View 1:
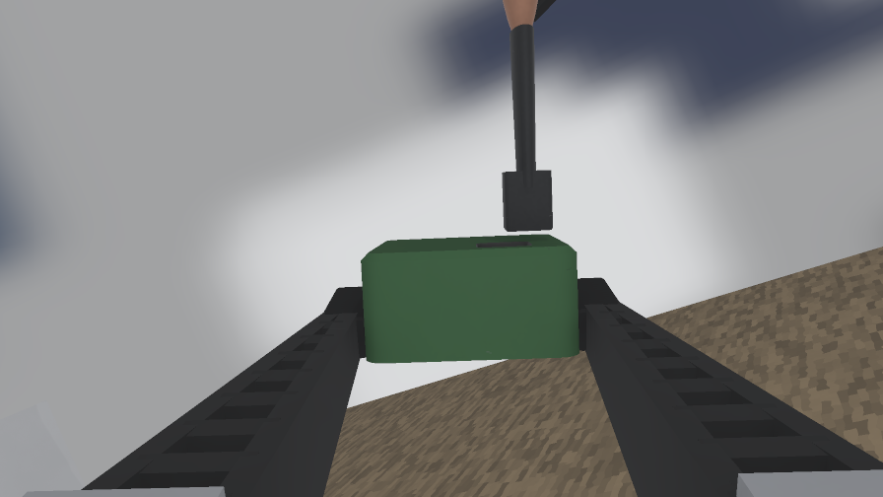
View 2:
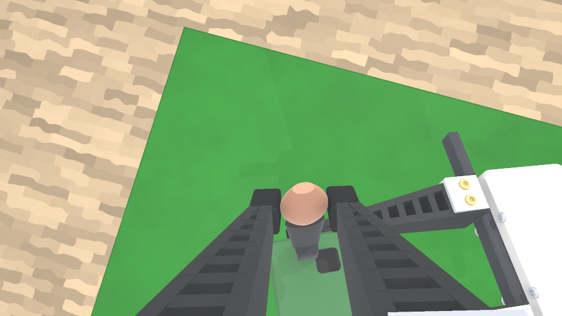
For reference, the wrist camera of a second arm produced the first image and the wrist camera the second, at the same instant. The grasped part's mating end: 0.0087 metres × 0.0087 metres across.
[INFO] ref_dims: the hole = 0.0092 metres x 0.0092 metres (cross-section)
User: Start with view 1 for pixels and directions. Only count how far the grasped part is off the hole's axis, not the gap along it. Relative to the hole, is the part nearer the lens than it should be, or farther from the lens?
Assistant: Farther

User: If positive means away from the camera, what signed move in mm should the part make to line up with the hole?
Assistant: -8.2 mm

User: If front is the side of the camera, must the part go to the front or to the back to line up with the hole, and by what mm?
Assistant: To the front, 8.2 mm.

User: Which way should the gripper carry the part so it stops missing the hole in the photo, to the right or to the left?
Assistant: It should carry it to the left.

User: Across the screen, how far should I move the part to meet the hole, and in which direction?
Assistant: 4.5 mm to the left
